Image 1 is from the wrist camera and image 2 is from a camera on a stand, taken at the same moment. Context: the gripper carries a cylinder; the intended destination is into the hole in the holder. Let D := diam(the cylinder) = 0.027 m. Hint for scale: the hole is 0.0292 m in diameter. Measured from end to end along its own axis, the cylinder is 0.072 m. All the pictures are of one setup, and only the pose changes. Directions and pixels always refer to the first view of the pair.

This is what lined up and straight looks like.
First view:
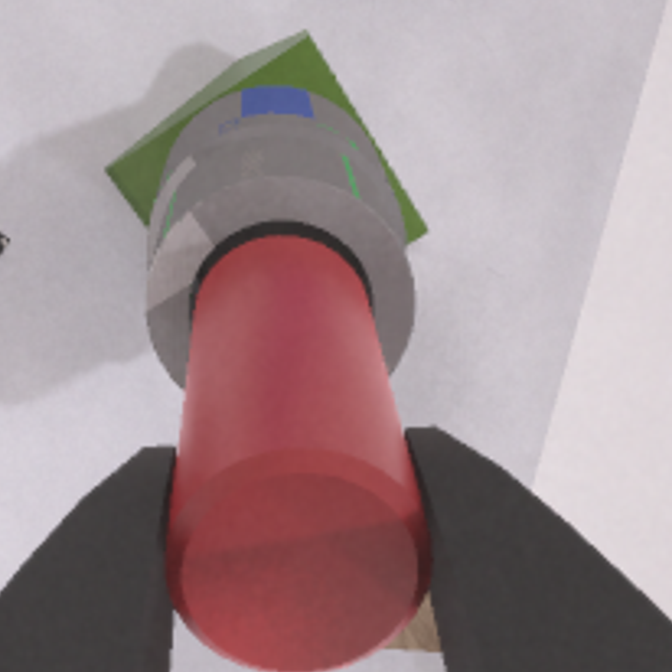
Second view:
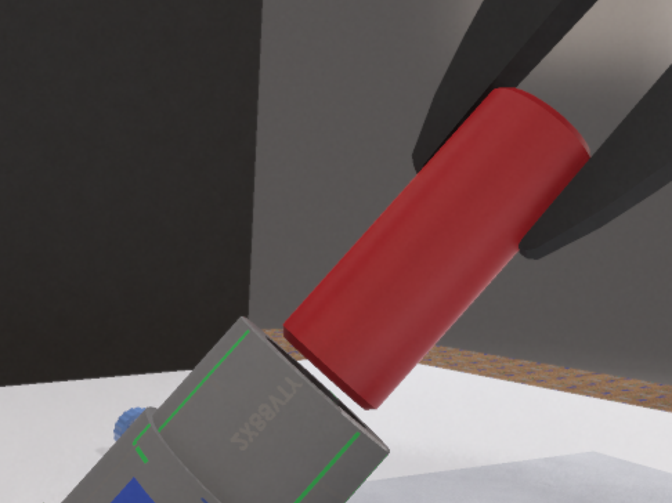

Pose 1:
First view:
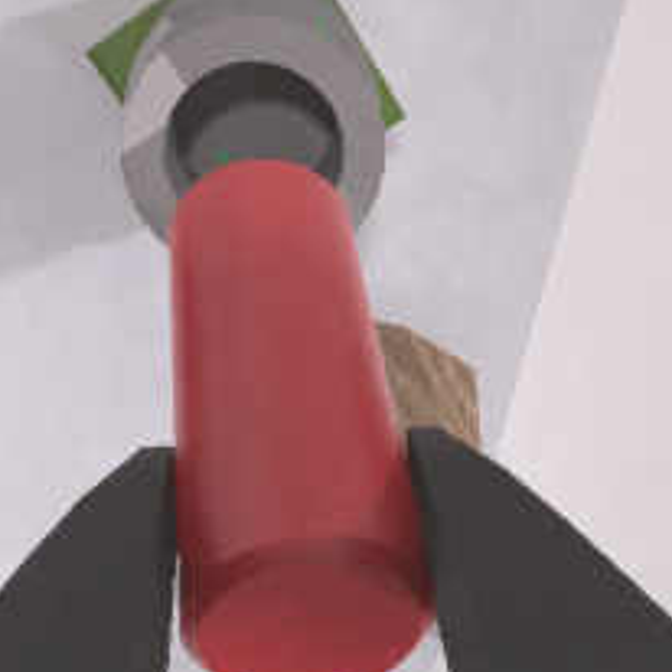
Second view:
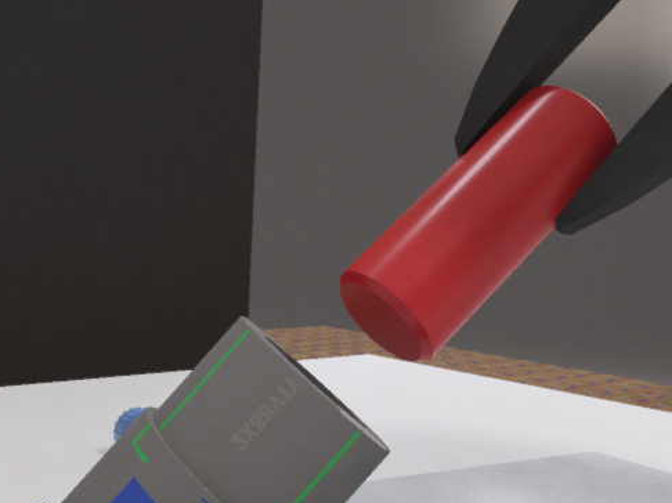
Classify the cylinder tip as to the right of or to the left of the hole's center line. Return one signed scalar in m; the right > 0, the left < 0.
0.0006

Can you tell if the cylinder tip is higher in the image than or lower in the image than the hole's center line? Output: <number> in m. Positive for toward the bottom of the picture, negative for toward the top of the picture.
0.0072

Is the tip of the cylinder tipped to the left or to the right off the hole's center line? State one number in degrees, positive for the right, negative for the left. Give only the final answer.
-3.4

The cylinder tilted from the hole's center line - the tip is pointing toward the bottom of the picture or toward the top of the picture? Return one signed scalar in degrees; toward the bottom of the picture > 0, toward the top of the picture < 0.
-17.8

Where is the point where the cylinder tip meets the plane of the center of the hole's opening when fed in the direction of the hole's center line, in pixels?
[258, 197]

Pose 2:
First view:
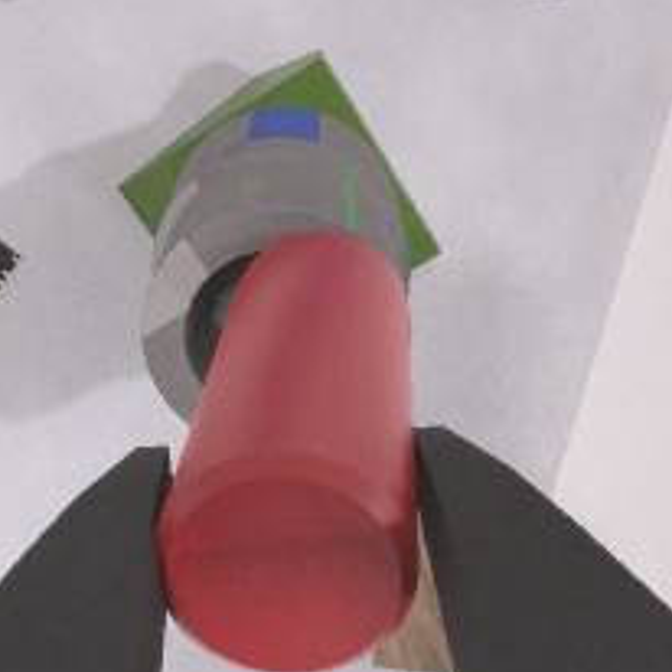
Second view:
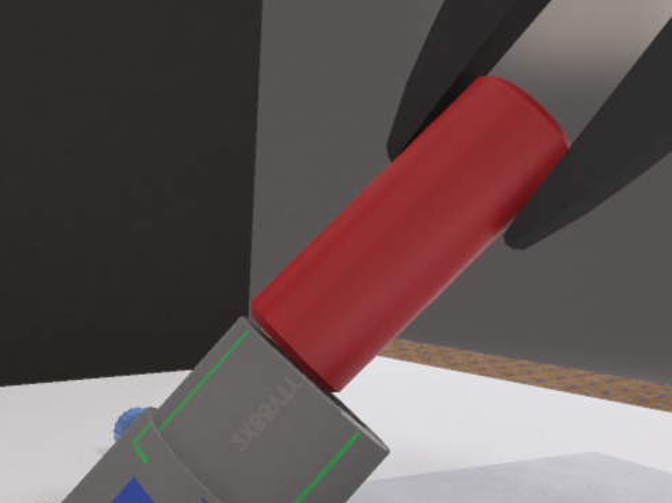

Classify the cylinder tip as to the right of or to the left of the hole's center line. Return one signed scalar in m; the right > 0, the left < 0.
0.0069

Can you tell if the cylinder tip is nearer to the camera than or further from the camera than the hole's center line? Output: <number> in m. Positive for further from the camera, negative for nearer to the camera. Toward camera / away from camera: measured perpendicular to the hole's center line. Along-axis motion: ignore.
-0.0051

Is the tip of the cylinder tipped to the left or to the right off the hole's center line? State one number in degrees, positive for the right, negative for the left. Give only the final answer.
3.5

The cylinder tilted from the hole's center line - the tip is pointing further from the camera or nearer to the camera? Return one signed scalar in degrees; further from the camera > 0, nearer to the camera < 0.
-0.6

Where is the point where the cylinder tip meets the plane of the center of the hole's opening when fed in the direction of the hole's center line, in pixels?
[321, 309]

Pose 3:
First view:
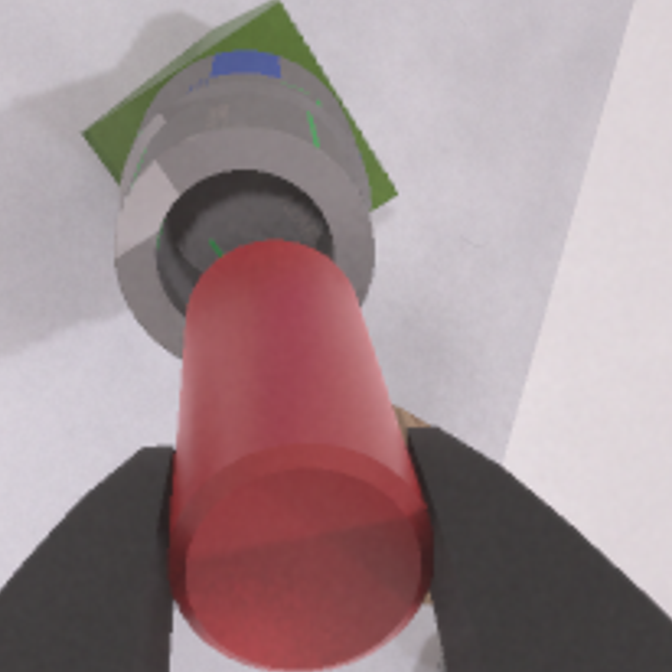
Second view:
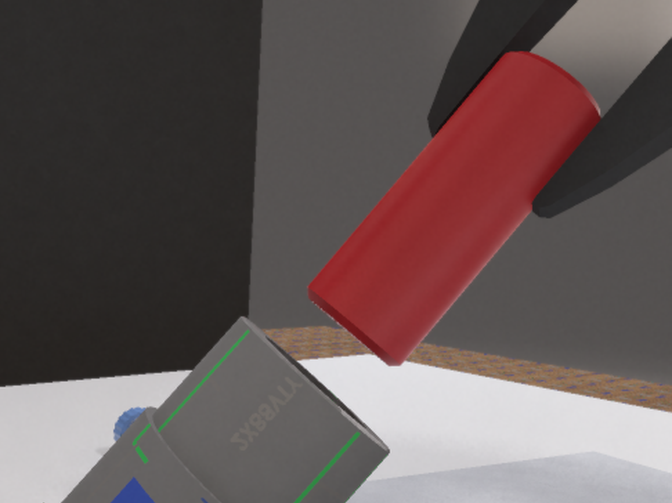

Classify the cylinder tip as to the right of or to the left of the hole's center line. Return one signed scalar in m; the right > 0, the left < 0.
0.0042

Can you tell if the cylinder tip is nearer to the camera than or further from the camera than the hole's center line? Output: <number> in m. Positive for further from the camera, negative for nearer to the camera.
0.0061

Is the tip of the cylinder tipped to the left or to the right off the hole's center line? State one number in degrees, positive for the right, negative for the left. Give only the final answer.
-1.4

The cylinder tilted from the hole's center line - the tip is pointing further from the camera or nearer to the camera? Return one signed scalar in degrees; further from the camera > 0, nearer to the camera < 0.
0.9

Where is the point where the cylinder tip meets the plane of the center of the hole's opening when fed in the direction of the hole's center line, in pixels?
[271, 292]

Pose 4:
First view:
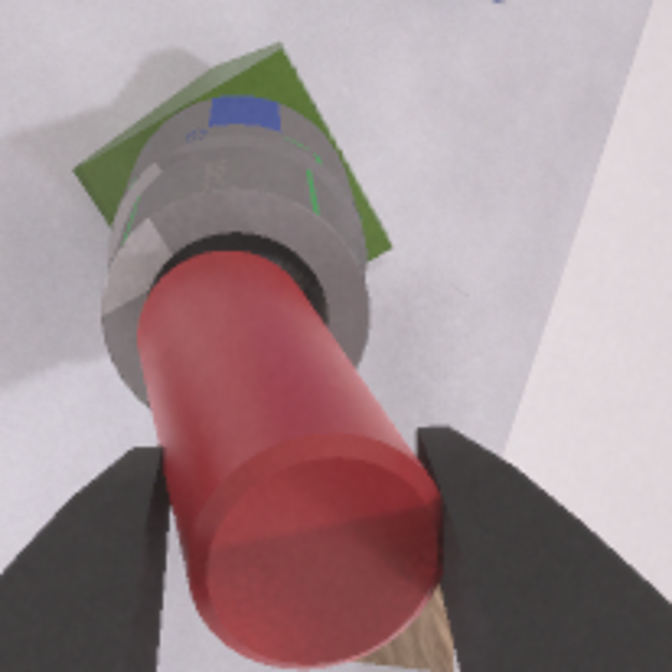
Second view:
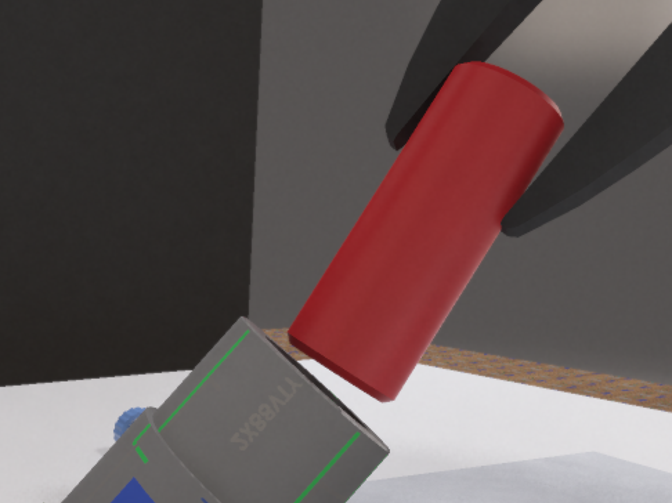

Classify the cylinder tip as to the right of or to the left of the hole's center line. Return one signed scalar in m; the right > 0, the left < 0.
-0.0019

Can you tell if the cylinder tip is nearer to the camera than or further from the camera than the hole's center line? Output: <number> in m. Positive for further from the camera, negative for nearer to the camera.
0.0003

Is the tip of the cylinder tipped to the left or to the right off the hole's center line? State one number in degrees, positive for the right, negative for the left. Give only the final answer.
-8.9

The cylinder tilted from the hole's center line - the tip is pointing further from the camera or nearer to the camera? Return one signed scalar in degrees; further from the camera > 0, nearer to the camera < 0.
3.3

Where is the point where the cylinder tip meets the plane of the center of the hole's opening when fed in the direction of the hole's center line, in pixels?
[224, 321]

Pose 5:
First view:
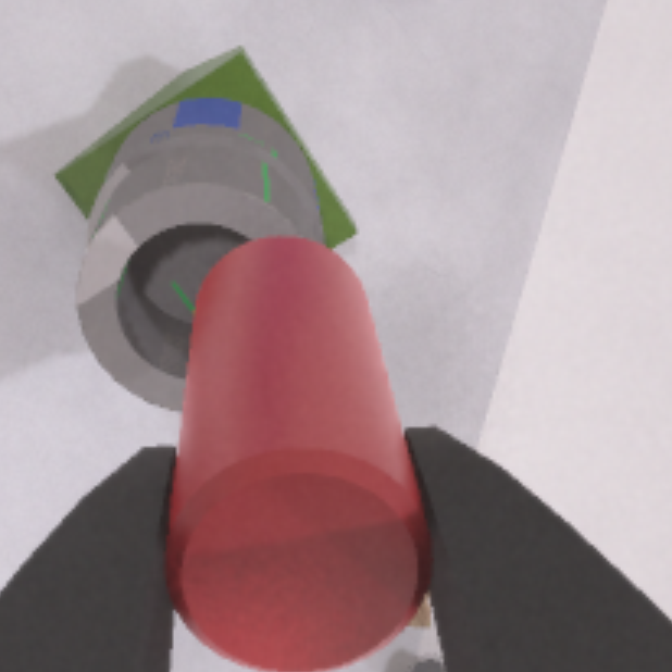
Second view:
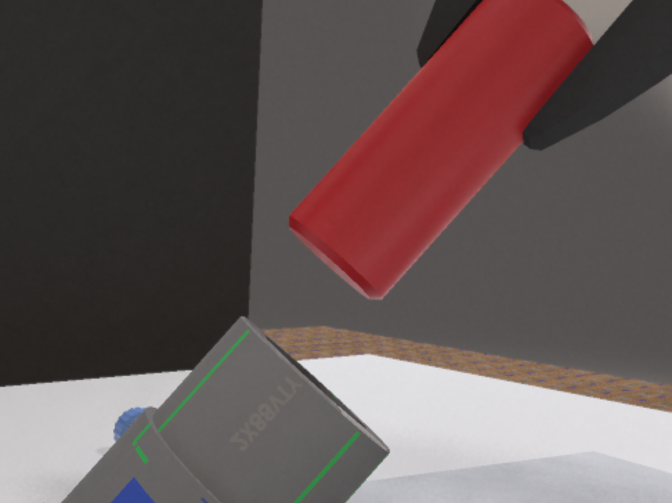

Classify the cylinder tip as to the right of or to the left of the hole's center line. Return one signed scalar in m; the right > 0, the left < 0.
0.0133

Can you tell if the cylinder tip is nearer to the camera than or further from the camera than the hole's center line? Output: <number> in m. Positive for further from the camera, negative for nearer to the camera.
-0.0064

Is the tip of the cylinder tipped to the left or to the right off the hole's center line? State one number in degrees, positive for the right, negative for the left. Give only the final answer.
0.0

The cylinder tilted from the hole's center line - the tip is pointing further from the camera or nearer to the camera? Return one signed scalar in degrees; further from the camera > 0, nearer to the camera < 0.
0.0

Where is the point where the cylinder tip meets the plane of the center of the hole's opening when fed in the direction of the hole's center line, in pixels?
[278, 271]
